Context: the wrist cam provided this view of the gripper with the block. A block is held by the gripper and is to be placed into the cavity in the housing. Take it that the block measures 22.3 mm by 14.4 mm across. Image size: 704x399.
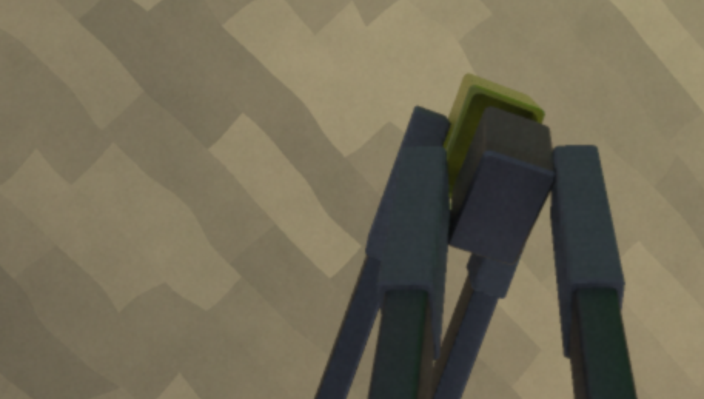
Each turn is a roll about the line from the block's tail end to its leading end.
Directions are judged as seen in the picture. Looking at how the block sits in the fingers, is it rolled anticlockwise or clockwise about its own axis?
clockwise
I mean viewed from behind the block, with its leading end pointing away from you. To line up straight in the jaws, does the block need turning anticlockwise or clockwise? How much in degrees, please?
anticlockwise, 21.3 deg
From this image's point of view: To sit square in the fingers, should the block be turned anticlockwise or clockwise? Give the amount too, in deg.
anticlockwise, 21.3 deg
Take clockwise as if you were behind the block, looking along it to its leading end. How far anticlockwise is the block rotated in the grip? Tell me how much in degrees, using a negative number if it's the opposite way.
-21.3
